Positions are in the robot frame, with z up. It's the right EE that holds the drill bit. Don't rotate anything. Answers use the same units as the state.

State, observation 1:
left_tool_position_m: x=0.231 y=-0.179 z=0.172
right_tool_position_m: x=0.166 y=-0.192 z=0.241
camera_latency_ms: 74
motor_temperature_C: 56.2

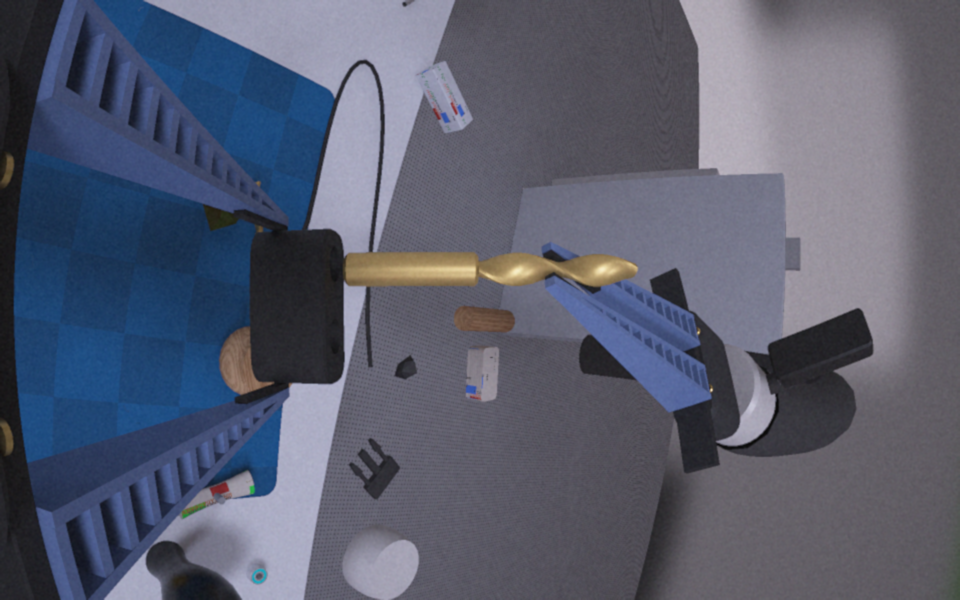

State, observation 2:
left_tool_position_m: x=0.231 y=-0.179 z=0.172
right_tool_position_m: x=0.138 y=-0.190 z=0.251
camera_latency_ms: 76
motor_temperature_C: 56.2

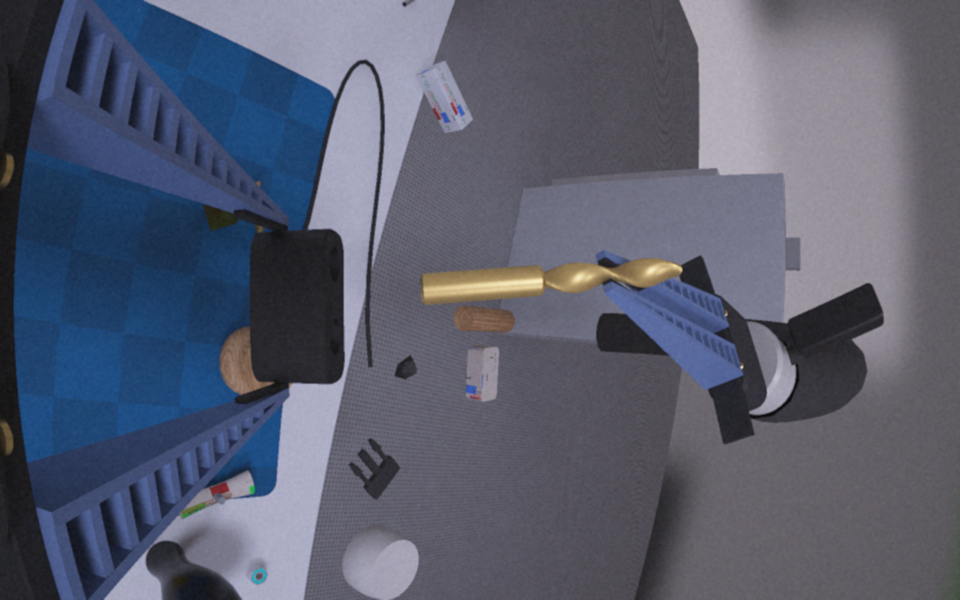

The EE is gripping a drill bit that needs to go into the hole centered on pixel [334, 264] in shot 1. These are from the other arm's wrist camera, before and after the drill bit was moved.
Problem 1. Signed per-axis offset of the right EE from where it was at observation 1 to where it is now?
x=-0.028 y=0.002 z=0.010
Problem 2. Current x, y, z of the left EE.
x=0.231 y=-0.179 z=0.172
